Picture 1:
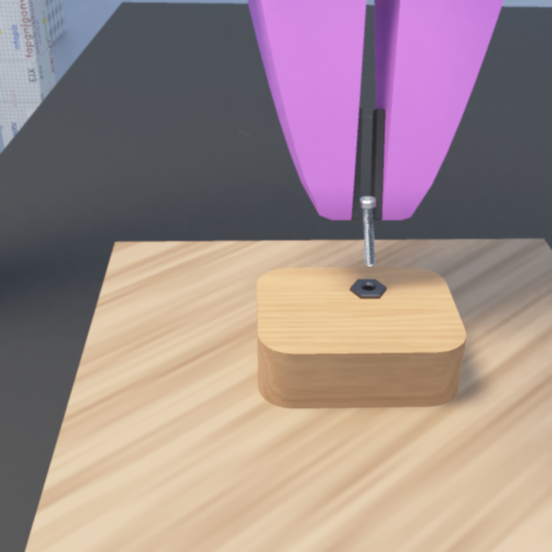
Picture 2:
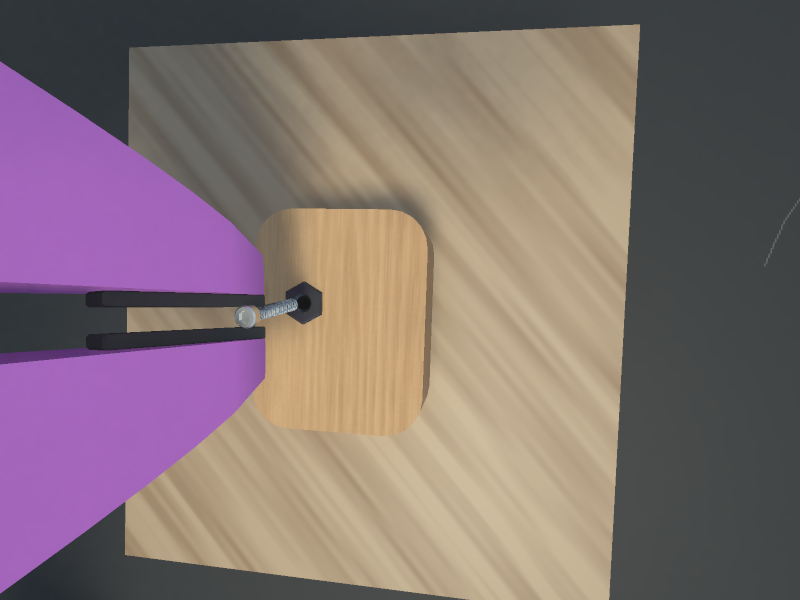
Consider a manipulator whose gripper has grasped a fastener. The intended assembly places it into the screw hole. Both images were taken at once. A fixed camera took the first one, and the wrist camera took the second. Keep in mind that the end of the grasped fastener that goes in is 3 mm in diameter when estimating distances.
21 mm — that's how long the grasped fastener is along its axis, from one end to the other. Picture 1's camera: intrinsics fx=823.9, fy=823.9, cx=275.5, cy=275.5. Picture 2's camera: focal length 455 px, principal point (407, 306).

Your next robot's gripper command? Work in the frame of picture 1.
Tilt the fastener's tail end 5.9° right and 3.0° towards the camera, pivoting on its tip. Shift the fastener 0.7 mm away from the camera. Then slide it straight in.
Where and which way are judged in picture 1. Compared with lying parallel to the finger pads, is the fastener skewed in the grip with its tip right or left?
Right
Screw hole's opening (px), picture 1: (368, 286)
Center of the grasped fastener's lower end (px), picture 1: (370, 264)
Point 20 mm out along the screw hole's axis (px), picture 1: (372, 227)
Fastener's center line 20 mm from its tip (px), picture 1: (367, 201)
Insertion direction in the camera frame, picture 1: [-0.01, 0.86, 0.51]
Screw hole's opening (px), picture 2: (302, 303)
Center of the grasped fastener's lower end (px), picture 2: (292, 304)
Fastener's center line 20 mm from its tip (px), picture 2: (246, 316)
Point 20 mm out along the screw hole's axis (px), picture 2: (267, 305)
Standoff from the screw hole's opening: 8.2 mm
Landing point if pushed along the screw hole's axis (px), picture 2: (304, 303)
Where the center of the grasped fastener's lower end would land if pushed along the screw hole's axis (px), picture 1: (368, 287)
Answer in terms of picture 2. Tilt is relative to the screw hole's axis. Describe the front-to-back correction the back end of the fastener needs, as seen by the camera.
Leaning toward the camera
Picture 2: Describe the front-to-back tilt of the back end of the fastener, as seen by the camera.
Leaning away from the camera
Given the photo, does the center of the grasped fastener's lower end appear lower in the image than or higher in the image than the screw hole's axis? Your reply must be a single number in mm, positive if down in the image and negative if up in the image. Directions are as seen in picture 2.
0.2
